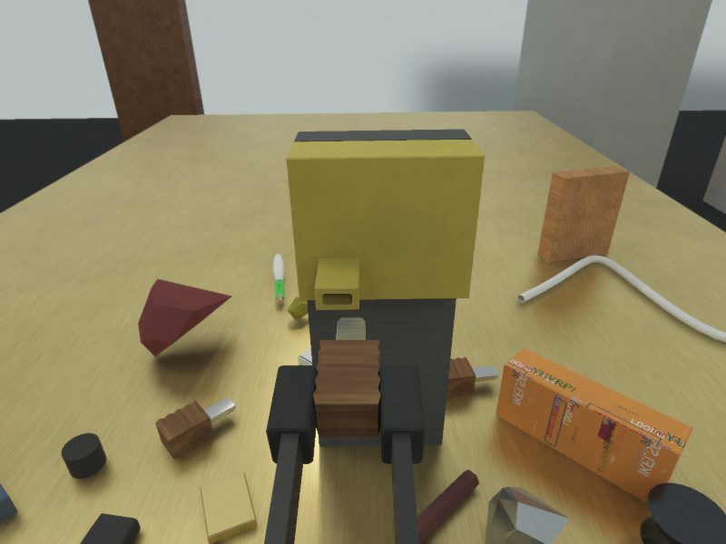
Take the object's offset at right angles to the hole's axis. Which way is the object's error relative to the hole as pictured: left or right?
Right
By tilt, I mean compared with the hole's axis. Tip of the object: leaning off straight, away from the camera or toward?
Toward
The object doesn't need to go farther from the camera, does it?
No, it doesn't.
